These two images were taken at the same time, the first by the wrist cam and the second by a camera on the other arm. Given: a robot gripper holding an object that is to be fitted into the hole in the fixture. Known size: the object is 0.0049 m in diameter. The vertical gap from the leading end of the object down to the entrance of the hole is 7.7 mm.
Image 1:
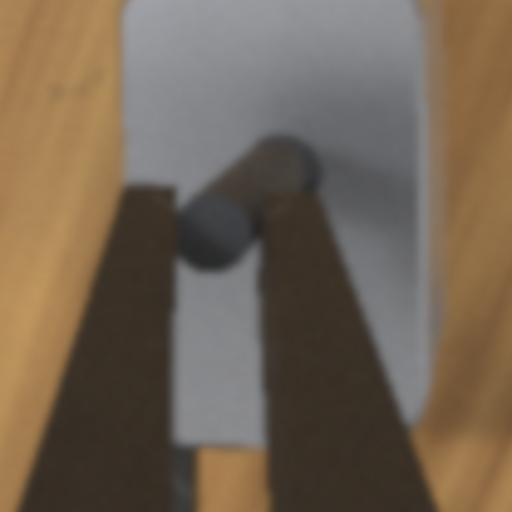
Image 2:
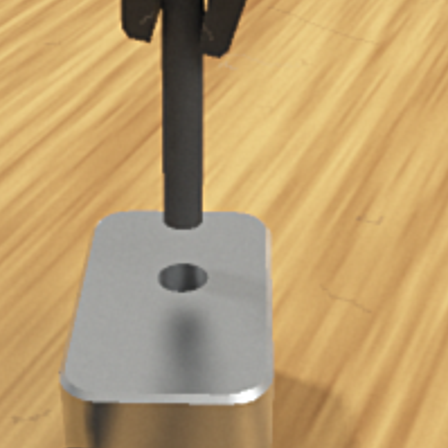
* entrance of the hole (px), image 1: [281, 173]
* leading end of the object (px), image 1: [269, 174]
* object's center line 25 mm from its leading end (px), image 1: [222, 222]
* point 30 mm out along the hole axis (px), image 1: [220, 254]
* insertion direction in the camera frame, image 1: [0.19, 0.02, 0.98]
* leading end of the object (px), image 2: [183, 220]
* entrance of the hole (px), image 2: [182, 277]
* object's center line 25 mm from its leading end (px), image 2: [182, 24]
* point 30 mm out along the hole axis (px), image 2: [176, 55]
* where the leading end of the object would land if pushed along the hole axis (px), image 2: [184, 272]
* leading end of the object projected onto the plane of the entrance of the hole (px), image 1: [283, 157]
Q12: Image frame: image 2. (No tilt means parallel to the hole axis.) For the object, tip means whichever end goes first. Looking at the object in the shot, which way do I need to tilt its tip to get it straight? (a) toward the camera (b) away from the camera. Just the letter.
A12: b
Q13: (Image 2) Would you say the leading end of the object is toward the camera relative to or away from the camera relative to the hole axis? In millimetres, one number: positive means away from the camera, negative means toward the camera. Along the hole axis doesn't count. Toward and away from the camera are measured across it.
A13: 1.2
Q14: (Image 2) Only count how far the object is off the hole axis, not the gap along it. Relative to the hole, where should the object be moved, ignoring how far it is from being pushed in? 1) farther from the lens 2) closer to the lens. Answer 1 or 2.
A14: 2
